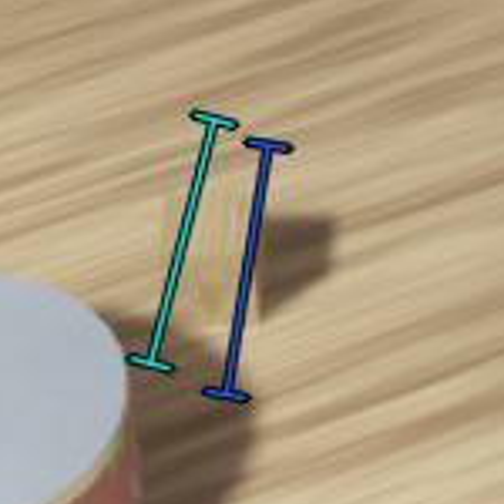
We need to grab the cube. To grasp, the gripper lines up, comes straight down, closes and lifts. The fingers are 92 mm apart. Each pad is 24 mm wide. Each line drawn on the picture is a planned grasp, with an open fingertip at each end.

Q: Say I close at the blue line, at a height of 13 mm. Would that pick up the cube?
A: Yes.
